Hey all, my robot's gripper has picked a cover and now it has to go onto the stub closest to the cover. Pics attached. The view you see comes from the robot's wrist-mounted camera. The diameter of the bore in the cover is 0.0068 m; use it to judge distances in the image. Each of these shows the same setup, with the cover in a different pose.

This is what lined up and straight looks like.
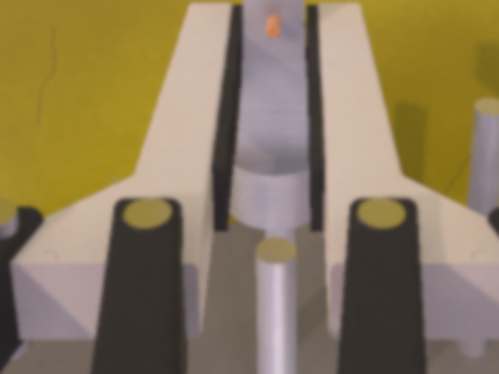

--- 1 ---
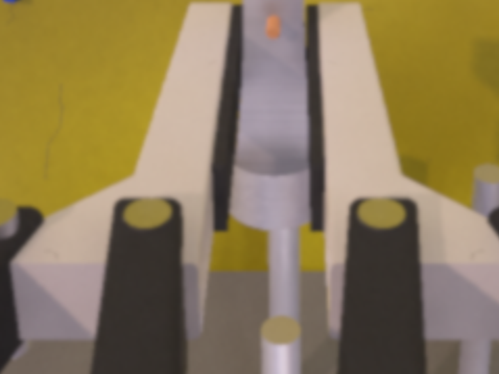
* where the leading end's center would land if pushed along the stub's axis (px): (276, 325)

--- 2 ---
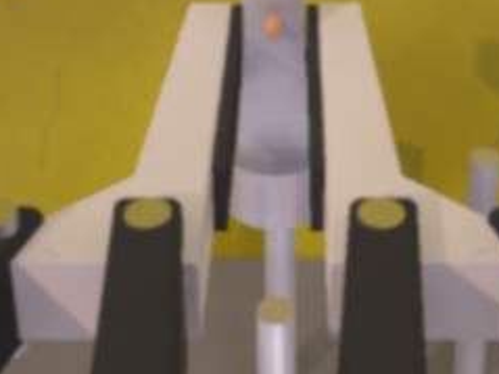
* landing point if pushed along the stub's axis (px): (277, 310)
